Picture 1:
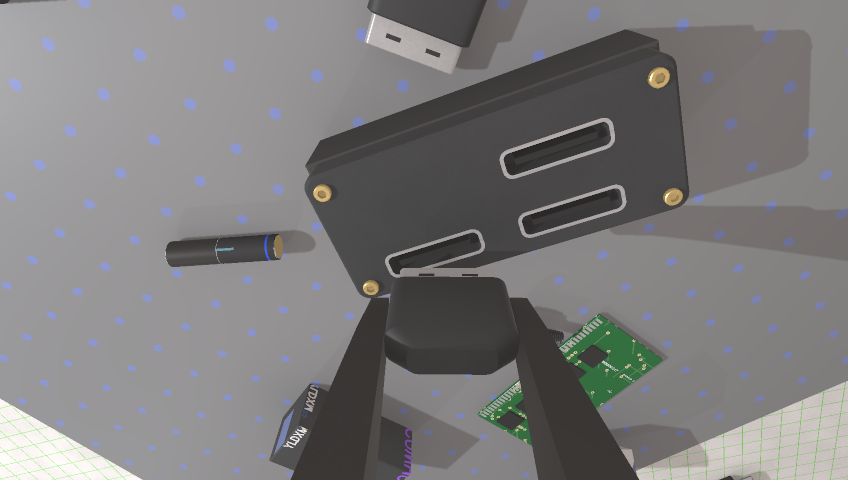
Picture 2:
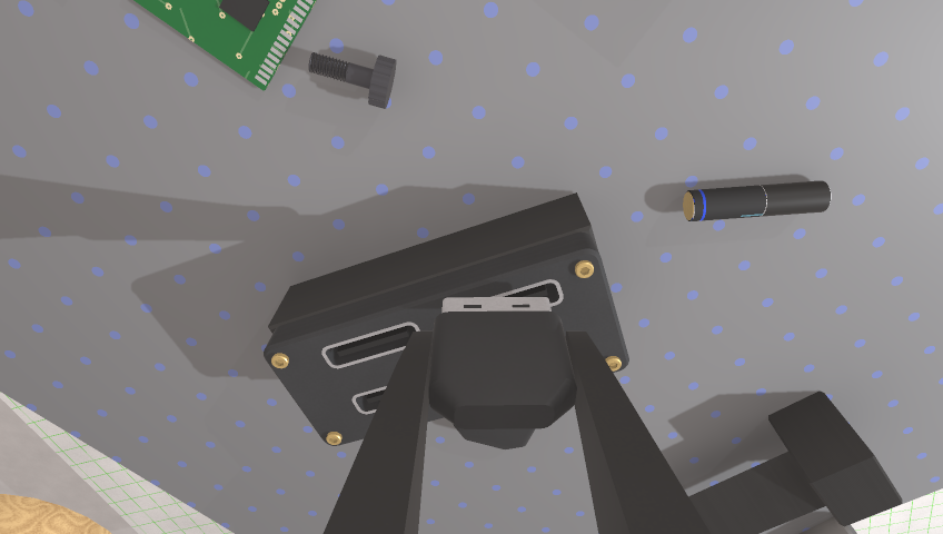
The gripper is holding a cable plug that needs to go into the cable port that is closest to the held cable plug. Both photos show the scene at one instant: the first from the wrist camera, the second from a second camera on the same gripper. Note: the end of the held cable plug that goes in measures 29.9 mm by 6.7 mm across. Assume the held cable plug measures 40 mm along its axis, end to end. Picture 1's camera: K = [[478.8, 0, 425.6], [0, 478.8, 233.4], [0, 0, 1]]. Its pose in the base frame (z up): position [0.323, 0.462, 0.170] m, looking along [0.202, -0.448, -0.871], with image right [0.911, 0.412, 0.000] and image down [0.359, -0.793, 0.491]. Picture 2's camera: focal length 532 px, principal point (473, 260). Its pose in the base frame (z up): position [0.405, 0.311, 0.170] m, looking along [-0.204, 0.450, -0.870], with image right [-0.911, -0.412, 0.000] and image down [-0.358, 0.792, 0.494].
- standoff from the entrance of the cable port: 7 mm

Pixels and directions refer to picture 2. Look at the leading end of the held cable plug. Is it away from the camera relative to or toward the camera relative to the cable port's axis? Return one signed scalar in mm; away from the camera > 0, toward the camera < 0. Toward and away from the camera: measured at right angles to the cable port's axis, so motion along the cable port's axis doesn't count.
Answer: -5

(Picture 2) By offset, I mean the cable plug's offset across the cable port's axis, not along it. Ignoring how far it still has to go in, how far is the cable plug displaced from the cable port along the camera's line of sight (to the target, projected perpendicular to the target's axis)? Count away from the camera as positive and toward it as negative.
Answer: -5 mm
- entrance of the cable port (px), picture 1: (434, 254)
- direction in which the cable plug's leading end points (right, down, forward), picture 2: [-0.01, -0.55, 0.84]

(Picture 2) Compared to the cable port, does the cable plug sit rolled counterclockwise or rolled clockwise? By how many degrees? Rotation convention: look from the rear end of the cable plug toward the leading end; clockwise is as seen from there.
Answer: clockwise, 20°

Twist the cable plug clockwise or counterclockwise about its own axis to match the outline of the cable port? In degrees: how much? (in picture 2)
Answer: counterclockwise, 20°
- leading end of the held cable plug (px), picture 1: (447, 276)
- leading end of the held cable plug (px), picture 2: (495, 306)
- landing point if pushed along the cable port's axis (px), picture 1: (446, 265)

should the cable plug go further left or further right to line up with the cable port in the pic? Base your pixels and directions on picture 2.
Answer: further right

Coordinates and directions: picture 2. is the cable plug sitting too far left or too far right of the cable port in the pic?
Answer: too far left
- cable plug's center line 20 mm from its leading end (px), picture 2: (499, 355)
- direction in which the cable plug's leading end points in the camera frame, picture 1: [0.01, -0.44, 0.90]

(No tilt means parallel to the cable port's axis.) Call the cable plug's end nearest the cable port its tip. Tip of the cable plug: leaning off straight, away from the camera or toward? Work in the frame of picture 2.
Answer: Toward

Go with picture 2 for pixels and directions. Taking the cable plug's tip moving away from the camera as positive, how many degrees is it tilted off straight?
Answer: -4°
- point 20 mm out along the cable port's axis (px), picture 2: (512, 348)
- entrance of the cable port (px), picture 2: (508, 305)
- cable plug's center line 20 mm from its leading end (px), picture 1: (449, 314)
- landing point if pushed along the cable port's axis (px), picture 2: (495, 293)
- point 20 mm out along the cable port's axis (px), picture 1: (435, 291)
